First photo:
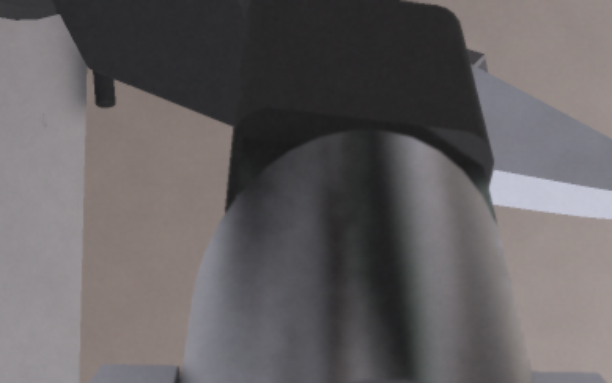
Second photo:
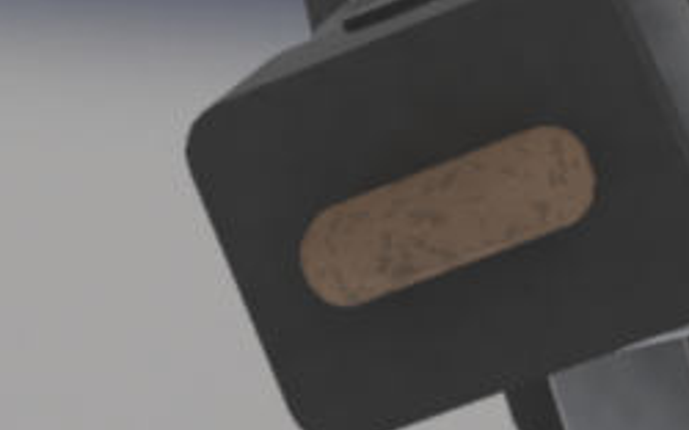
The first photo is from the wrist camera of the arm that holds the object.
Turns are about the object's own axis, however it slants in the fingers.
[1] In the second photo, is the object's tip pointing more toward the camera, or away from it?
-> Toward

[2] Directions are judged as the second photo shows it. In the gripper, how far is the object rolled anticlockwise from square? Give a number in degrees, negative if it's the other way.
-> 6

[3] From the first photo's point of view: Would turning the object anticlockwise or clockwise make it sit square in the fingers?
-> Anticlockwise

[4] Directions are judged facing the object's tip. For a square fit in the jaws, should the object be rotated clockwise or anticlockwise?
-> Clockwise
